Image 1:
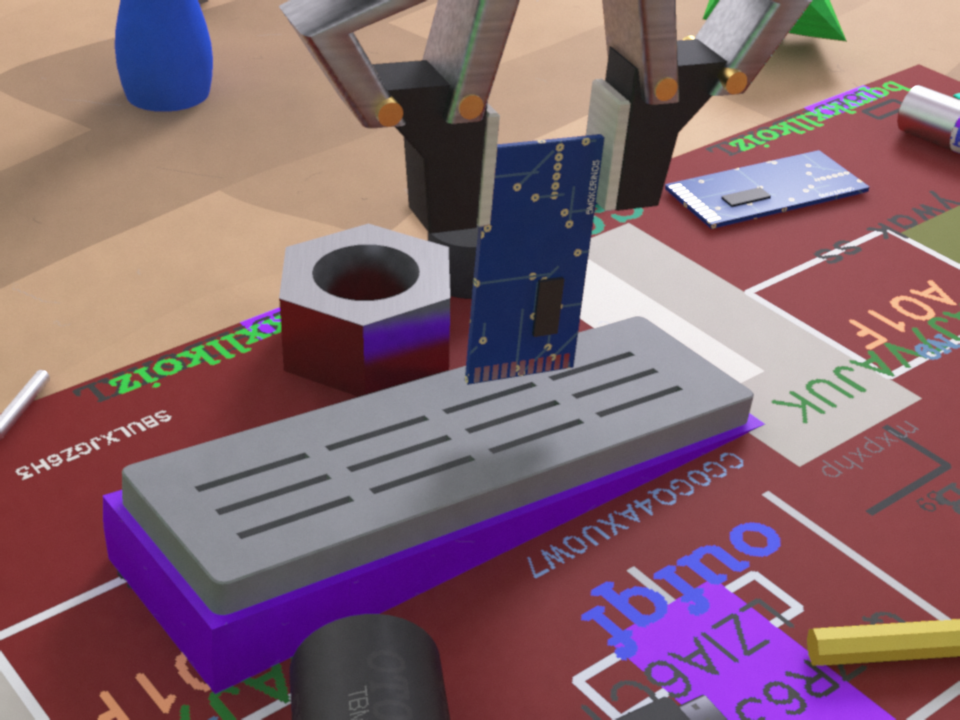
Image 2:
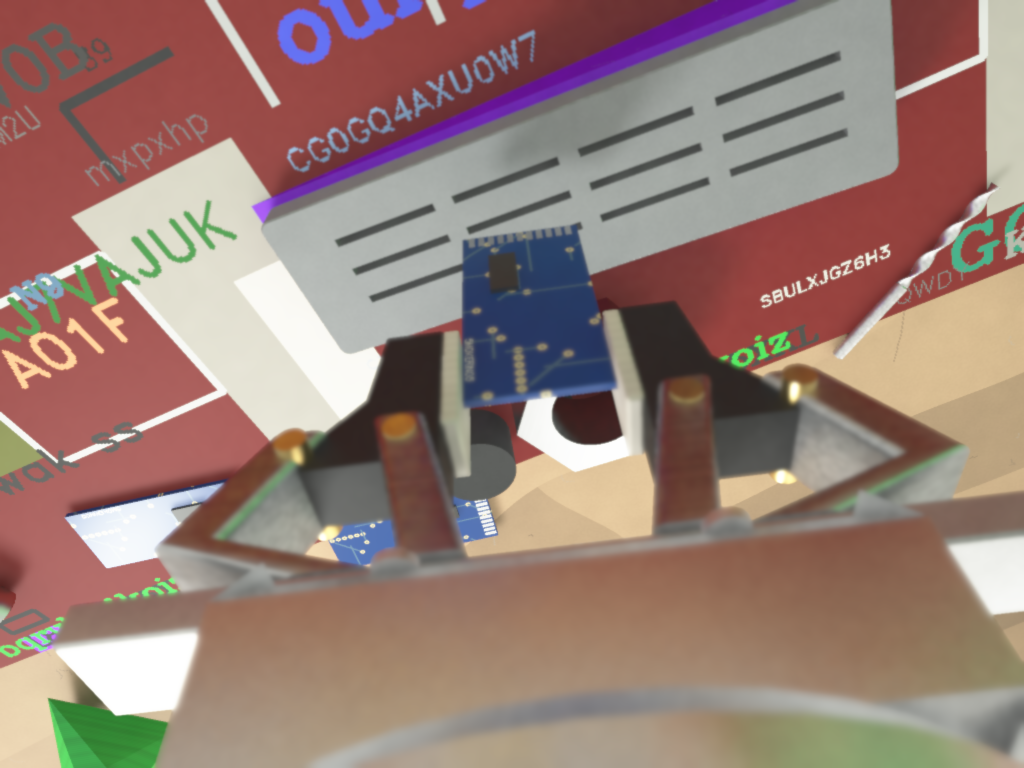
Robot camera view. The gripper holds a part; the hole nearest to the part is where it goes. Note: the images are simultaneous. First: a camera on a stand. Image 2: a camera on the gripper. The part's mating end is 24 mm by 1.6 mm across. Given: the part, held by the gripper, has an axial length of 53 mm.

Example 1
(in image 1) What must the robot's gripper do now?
Roll the part 14 degrees counterclockwise, as seen from its tail end. Then slide it straight in.
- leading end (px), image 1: [519, 374]
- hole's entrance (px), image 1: [513, 416]
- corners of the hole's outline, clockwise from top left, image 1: [464, 429], [555, 399], [560, 404], [469, 433]
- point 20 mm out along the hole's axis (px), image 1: [525, 334]
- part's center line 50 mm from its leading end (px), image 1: [544, 153]
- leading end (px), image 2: [519, 235]
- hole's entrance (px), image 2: [518, 212]
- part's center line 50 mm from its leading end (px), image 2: [538, 384]
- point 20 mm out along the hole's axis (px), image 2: [520, 258]
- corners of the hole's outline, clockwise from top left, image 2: [465, 227], [569, 190], [572, 197], [469, 234]
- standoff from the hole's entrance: 10 mm
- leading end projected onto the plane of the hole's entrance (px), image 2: [518, 212]
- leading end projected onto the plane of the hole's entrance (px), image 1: [513, 416]
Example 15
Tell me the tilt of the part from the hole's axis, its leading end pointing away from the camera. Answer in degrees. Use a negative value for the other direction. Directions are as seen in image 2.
+1
